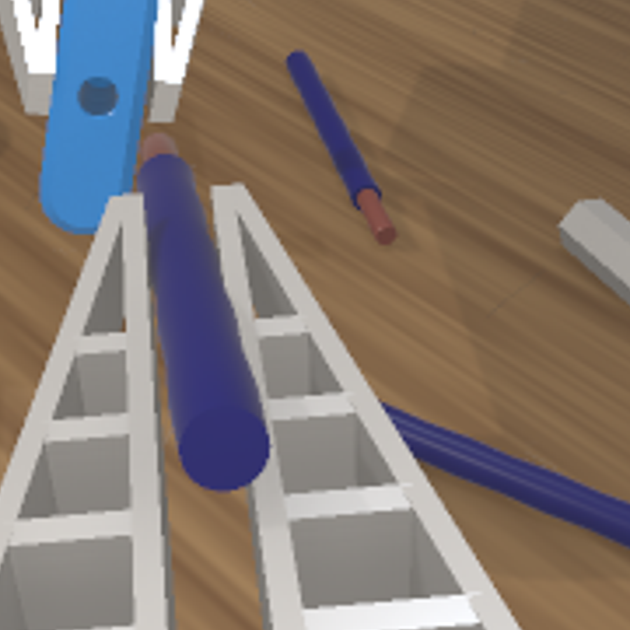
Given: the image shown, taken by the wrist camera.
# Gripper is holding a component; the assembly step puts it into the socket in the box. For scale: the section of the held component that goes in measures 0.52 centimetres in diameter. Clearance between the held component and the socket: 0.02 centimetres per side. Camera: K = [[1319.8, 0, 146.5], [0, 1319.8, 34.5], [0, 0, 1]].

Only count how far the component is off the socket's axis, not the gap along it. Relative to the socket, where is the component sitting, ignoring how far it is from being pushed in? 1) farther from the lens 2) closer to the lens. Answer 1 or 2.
1

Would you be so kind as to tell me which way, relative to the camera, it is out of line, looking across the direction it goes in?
Away from the camera

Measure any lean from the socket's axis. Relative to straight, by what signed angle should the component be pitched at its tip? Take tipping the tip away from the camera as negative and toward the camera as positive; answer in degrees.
+3°

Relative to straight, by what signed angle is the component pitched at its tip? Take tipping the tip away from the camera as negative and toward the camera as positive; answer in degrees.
-3°

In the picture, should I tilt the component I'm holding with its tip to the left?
No

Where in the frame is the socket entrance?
[98, 97]

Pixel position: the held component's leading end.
[158, 150]

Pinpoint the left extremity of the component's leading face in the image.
[140, 150]

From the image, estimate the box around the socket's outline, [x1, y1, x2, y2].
[78, 78, 118, 116]

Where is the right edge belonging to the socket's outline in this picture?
[118, 97]

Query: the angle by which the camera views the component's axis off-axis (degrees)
15

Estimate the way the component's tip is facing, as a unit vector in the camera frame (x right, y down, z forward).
[-0.05, -0.17, 0.98]

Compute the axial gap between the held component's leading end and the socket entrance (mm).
0.7

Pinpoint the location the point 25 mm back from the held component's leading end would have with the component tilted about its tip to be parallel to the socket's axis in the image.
[162, 211]

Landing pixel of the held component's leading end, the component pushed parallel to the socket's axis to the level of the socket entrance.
[158, 148]
